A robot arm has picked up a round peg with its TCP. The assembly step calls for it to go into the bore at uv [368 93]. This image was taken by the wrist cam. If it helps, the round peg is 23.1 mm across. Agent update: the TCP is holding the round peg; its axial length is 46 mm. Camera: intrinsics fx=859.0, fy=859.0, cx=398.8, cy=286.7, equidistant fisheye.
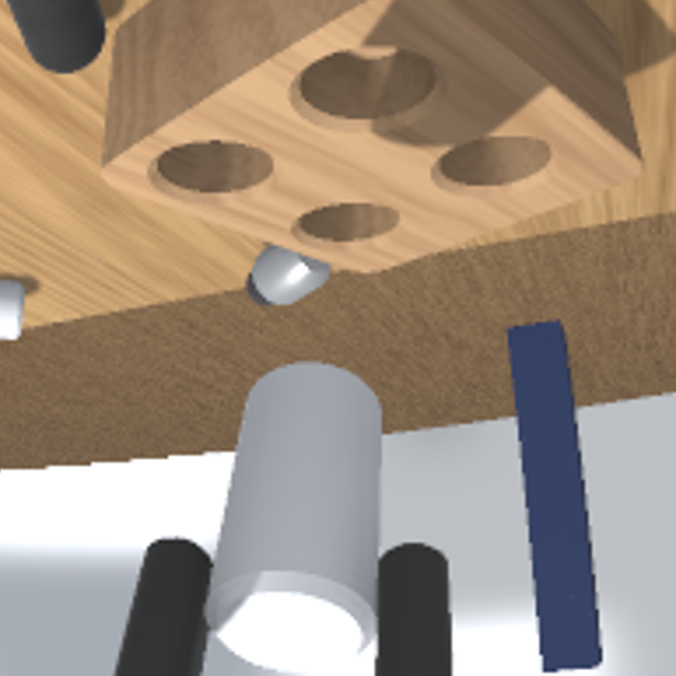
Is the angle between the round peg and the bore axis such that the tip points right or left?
Right
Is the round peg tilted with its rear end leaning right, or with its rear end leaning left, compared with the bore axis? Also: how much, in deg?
Left, 4.9°
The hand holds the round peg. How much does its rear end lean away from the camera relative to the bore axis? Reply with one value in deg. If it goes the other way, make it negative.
-37.1
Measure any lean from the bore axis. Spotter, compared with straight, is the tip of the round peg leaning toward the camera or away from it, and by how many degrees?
Away from the camera, 37.1°
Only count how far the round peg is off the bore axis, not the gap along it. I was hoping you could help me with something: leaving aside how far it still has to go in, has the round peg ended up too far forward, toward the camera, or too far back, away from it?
back
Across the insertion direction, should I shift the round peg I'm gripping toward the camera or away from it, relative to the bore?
I should shift it toward the camera.
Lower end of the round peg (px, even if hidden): (314, 408)
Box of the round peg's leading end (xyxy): [258, 364, 370, 448]
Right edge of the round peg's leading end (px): (370, 408)
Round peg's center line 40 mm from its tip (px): (293, 599)
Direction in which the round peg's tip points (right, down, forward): [0.00, -0.55, 0.84]
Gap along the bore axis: 55.2 mm
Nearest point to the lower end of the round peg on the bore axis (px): (390, 390)
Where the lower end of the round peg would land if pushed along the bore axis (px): (302, 125)
